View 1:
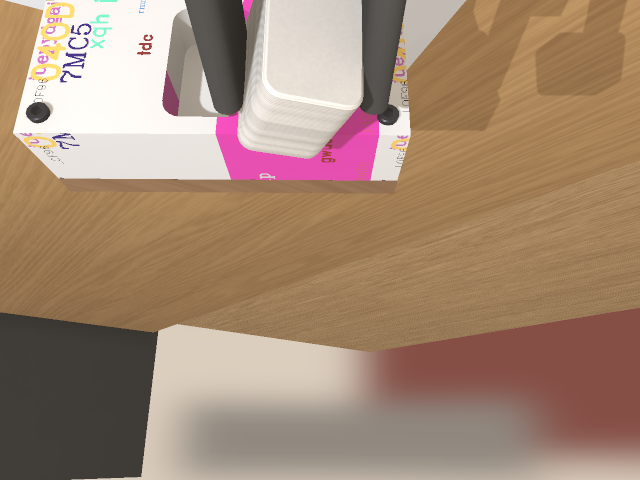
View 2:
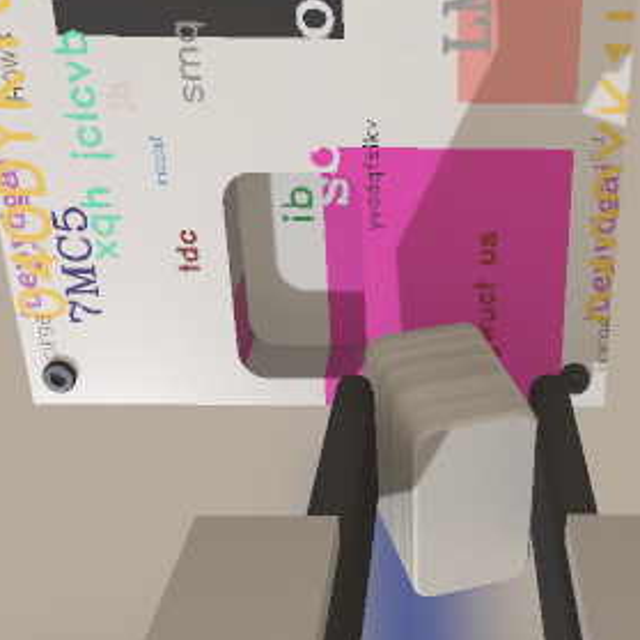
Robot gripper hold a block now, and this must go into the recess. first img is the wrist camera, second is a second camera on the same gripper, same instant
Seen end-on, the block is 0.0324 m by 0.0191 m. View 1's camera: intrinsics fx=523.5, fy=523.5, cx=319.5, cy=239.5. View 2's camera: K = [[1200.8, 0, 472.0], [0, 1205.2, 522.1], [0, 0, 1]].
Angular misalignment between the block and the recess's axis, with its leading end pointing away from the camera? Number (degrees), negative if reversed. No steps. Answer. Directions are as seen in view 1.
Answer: 12
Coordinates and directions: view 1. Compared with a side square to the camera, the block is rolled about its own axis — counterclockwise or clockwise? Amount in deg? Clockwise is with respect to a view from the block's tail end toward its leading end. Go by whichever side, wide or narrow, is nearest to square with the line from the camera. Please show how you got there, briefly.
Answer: Across its leading end, its midline runs from (243, 82) to (318, 96)
Square to the camera, that would run from (246, 69) to (315, 109)
So it's rolled about 22° counterclockwise
Answer: 22° counterclockwise
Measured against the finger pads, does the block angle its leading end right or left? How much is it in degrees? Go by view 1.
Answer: 19° left
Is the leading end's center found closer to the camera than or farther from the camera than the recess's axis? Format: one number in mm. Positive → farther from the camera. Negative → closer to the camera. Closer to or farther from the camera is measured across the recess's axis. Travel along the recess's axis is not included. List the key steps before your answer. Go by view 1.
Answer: View 1: leading end at (281, 89), recess at (209, 59)
View 2: leading end at (422, 413), recess at (297, 280)
Let g be the gap along the axis, d the offset away from view 1's camera, and s the offset to the right in view 1
s ≈ 15.8 mm
In view 1 it looks -9.9 mm out along the axis: 0.66 g + 0.75 d - 0.06 s = -9.9
In view 2 it looks 14.1 mm out along the axis: 0.38 g - 0.79 d - 0.49 s = 14.1
Solving: g = 11.5 mm, d = -22.1 mm
Answer: -22.1
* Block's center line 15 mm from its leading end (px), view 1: (300, 54)
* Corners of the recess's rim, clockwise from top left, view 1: (174, 7), (254, 8), (246, 117), (160, 116)
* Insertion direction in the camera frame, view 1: [0.00, 0.36, 0.93]
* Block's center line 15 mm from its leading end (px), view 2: (451, 466)
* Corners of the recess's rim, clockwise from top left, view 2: (219, 171), (360, 173), (368, 378), (240, 378)
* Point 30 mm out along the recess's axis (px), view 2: (274, 358)
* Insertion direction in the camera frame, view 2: [-0.02, -0.54, 0.84]
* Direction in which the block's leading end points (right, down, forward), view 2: [-0.33, -0.61, 0.72]
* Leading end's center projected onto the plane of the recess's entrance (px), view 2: (423, 381)
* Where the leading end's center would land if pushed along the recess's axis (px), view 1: (284, 118)
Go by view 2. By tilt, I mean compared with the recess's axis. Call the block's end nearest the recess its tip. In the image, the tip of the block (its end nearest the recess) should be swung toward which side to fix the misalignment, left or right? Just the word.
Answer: right
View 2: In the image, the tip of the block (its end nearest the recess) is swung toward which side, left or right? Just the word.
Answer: left
